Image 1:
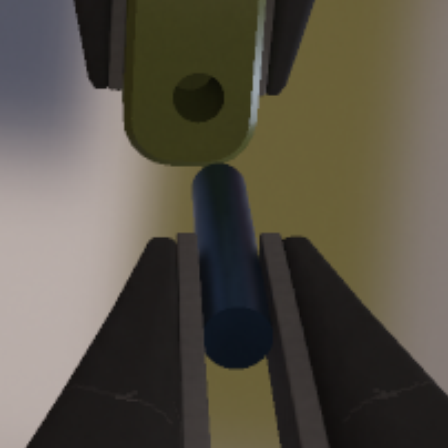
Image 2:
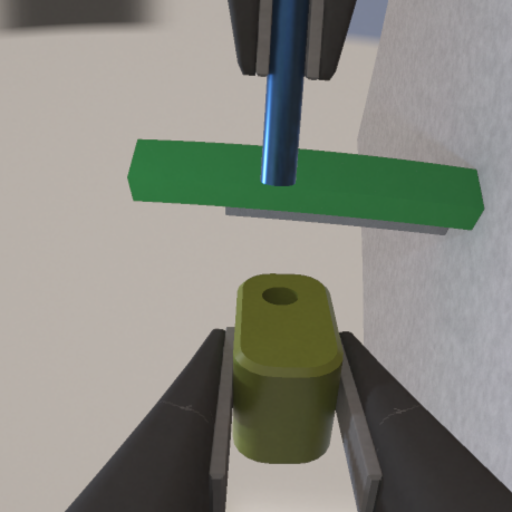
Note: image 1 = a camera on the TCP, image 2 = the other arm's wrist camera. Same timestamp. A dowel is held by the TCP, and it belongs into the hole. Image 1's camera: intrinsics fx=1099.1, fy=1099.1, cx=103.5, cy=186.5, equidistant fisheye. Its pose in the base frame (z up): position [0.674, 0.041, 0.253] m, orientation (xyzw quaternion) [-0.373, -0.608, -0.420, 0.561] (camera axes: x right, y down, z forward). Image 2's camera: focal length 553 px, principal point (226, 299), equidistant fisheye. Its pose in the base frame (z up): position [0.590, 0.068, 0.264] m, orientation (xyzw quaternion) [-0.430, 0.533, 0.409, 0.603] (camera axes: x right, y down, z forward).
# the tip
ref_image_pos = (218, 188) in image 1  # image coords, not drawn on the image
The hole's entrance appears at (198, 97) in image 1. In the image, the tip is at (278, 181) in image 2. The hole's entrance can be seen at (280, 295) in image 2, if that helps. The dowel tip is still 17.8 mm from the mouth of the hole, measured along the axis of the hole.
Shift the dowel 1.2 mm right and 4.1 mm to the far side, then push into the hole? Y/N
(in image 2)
No. That move goes the wrong way. Tilt the dowel's rear end 2.2° left, pivoting on its tip. Move the dowel 1.2 mm right and 4.1 mm to the near side. Then slide it straight in.

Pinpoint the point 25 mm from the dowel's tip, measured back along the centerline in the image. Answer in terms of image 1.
(233, 307)

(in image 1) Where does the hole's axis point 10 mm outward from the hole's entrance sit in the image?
(205, 124)

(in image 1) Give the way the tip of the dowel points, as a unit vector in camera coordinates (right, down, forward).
[0.05, -0.37, 0.93]

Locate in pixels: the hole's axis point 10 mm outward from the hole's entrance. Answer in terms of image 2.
(283, 238)

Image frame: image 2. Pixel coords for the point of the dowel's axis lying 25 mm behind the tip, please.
(289, 17)

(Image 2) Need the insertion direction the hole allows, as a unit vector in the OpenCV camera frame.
[0.00, 0.86, 0.50]

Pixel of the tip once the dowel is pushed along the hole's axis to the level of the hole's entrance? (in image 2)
(273, 283)

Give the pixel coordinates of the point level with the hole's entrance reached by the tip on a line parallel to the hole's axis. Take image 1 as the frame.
(204, 133)
